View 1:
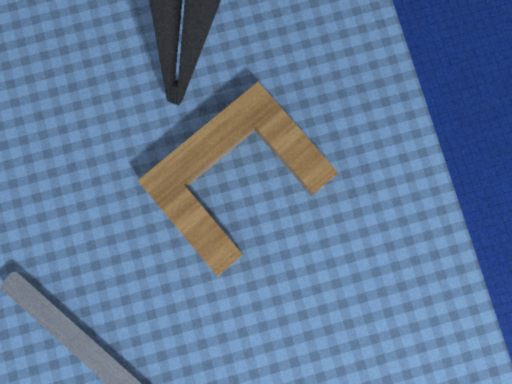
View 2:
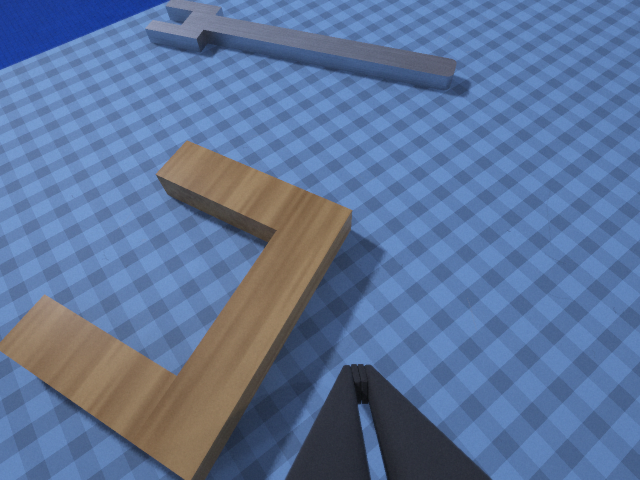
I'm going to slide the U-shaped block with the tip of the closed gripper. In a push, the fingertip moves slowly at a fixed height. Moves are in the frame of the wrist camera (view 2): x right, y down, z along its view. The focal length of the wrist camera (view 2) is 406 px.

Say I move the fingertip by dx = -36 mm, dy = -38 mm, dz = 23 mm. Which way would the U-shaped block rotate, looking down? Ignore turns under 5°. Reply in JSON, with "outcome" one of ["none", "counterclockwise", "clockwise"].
{"outcome": "counterclockwise"}

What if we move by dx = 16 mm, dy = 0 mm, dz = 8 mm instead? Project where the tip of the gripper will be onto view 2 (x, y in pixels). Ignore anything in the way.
(394, 368)

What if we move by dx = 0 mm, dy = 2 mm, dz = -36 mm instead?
(368, 418)

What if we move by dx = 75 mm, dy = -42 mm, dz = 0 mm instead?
(546, 268)

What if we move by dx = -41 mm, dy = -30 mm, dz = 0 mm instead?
(252, 297)
